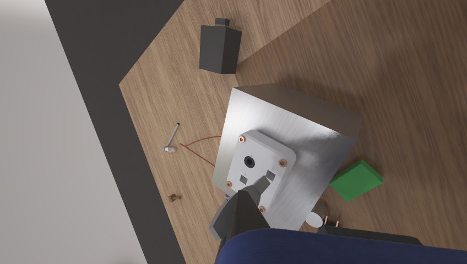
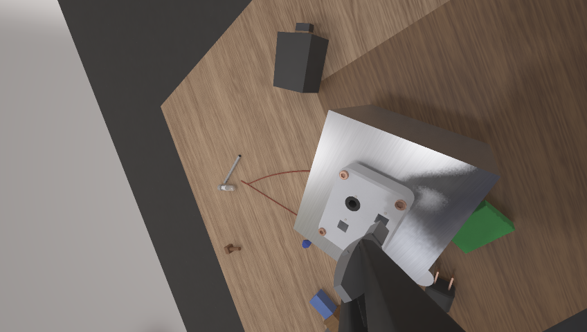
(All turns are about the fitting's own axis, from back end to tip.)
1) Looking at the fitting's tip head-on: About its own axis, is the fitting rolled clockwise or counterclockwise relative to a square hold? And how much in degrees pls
22° counterclockwise

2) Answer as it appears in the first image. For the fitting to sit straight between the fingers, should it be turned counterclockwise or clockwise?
Counterclockwise

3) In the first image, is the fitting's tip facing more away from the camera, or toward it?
Away

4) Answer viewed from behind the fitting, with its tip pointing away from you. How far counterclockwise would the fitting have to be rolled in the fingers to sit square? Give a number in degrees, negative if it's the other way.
+22

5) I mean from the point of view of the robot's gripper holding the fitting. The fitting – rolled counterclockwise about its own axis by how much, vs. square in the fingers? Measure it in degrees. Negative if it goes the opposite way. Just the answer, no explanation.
-22
